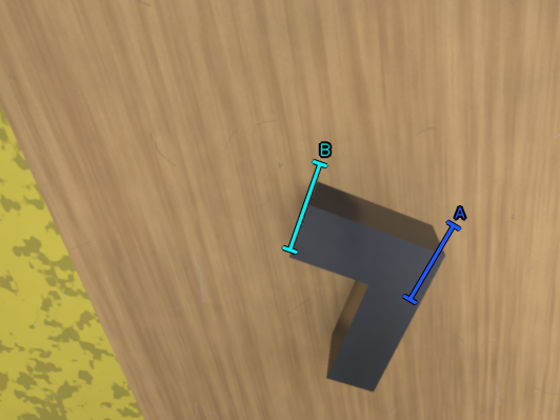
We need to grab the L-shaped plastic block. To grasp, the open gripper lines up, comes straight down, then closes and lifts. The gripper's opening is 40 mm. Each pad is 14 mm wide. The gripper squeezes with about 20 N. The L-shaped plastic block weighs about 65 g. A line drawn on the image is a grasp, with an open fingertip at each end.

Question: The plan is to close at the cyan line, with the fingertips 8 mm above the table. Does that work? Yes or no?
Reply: Yes
